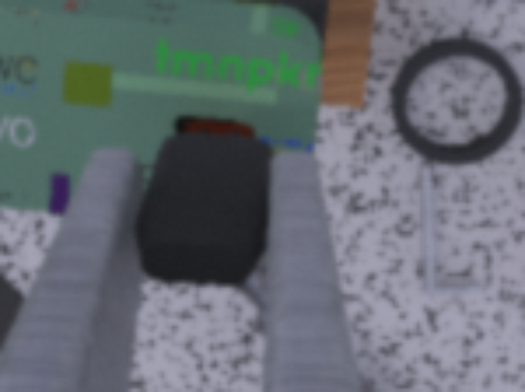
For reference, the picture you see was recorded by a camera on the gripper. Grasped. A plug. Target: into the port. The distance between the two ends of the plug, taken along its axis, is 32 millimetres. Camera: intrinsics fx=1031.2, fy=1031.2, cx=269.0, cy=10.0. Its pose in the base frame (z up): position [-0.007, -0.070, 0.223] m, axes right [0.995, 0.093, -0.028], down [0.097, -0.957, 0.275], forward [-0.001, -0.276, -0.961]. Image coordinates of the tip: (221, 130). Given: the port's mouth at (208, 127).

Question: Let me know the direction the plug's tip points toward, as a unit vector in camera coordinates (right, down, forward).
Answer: [0.03, -0.27, 0.96]

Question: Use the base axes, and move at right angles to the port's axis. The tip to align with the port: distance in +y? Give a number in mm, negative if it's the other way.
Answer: 0

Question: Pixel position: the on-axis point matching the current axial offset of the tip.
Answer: (208, 128)

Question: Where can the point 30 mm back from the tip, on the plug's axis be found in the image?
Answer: (198, 256)

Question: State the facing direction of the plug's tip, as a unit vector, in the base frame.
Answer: [0.00, 0.00, -1.00]

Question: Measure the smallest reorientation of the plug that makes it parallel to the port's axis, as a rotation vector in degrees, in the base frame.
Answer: [0, 0, 0]

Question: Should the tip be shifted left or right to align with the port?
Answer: left

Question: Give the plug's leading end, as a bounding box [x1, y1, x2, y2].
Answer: [187, 119, 255, 141]

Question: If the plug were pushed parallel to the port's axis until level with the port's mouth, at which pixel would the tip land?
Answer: (221, 130)

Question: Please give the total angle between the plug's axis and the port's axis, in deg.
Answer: 0.0 degrees
